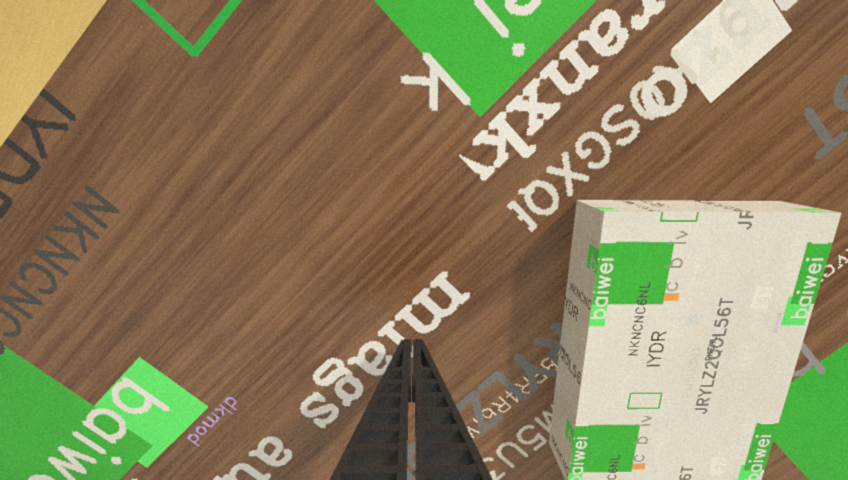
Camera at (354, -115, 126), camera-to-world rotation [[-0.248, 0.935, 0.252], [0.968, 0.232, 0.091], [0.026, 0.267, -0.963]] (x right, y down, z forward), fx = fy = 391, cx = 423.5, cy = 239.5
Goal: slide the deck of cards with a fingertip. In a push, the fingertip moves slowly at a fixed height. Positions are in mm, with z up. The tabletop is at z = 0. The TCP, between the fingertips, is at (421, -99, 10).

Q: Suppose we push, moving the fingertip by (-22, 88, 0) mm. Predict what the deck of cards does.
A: It slides along with almost no turn.

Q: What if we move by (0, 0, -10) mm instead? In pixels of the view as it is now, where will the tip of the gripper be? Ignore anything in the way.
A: (412, 332)

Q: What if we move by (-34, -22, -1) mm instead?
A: (368, 234)

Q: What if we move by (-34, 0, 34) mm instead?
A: (447, 294)
